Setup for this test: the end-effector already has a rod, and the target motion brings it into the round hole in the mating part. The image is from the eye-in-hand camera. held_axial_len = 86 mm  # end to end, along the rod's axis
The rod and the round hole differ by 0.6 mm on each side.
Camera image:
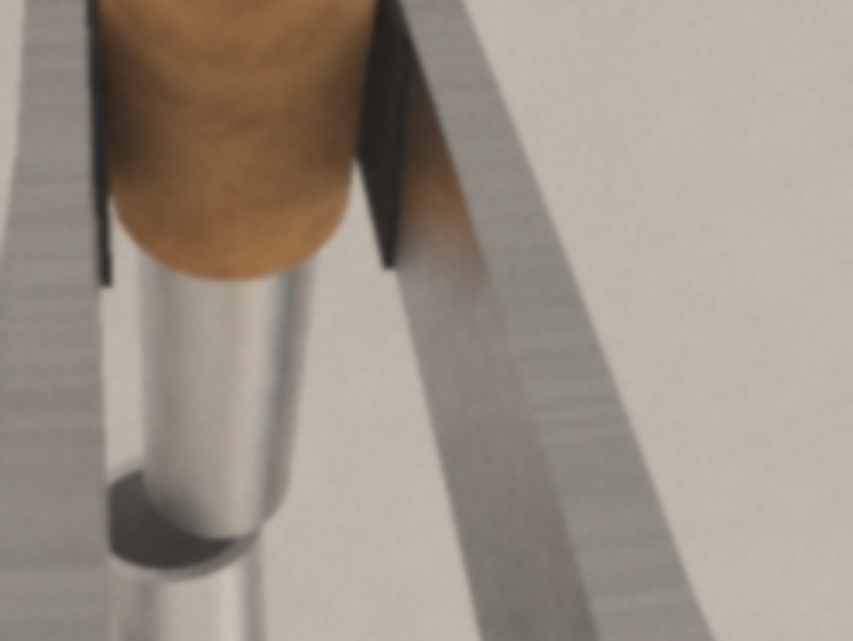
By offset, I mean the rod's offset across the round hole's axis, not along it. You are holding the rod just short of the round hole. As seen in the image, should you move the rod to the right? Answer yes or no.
No
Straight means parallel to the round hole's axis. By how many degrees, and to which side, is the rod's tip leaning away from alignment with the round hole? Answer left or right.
2 degrees, left
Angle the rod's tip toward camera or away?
toward
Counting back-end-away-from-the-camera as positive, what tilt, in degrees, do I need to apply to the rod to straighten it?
20 degrees
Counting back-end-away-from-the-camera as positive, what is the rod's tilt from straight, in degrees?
-20 degrees
